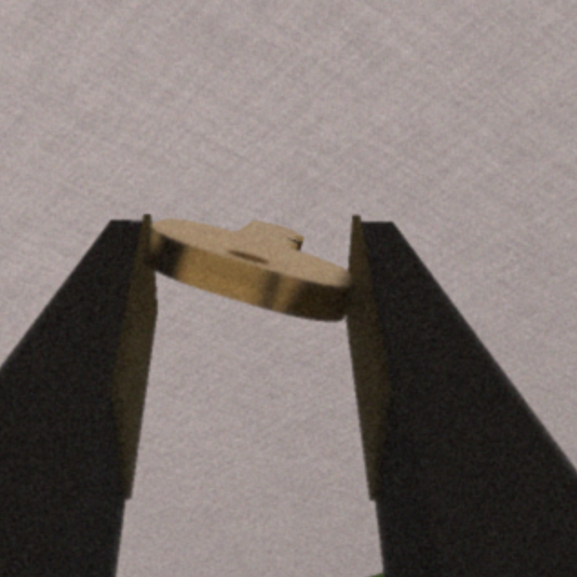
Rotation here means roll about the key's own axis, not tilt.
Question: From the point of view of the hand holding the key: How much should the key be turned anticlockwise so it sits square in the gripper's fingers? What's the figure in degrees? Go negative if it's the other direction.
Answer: 16
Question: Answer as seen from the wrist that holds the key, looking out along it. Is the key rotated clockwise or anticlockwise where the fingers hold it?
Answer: clockwise
